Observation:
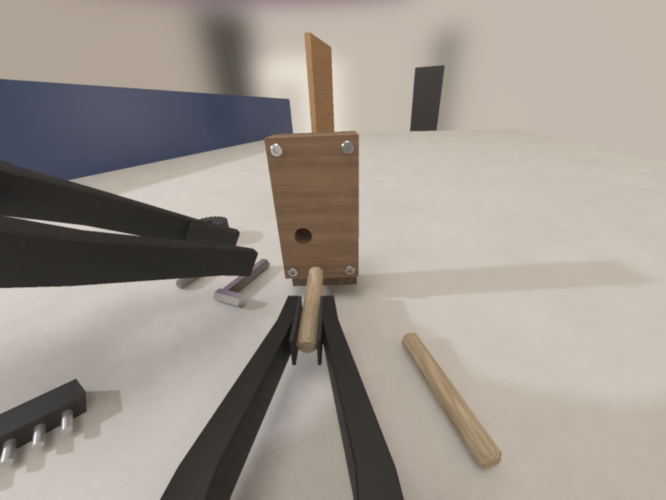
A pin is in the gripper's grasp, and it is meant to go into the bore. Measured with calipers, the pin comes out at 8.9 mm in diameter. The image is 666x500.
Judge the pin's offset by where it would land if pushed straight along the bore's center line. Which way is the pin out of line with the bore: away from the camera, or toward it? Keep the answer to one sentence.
It is out of line away from the camera.
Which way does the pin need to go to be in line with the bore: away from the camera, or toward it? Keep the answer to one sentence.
It needs to go toward the camera.
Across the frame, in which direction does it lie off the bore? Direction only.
right
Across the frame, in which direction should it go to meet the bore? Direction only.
left
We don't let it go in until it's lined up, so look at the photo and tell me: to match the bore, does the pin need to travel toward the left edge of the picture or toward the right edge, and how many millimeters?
Toward the left edge, 11.2 mm
